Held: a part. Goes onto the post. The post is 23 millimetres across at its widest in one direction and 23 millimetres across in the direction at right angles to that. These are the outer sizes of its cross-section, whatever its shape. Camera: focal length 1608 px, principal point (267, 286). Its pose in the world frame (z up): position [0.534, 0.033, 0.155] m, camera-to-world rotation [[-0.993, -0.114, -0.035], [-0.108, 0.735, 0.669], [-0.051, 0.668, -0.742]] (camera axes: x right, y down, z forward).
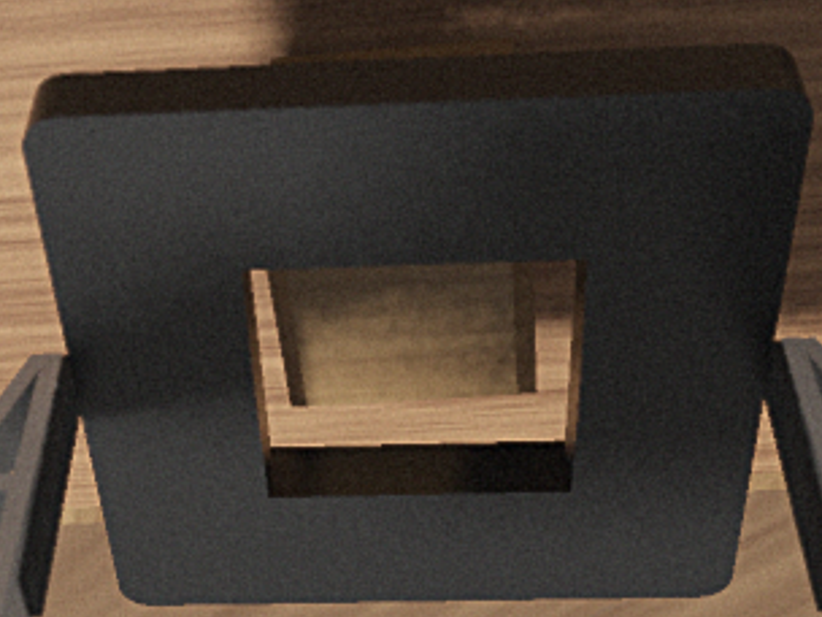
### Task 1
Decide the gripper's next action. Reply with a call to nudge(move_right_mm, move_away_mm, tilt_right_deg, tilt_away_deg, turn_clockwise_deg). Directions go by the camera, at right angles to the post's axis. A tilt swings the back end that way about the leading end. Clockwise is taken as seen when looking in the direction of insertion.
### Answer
nudge(-0.9, -0.8, -1, 1, -3)
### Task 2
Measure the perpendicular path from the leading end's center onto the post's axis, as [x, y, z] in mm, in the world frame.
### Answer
[1.0, -0.7, 0.0]
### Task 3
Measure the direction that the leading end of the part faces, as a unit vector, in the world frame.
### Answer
[0.01, 0.01, -1.00]
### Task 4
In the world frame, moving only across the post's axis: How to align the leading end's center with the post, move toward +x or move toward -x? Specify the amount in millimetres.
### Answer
1.0 mm +x
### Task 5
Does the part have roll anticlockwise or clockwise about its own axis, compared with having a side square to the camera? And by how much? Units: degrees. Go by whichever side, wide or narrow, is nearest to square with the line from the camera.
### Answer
1° clockwise
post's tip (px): (403, 324)
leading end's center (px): (414, 336)
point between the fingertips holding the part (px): (415, 365)
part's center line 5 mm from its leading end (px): (415, 376)
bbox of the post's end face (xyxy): [280, 233, 517, 406]
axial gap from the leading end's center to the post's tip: 0.7 mm
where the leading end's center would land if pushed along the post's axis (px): (414, 331)
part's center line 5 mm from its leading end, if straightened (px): (415, 377)
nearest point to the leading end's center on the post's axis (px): (403, 329)
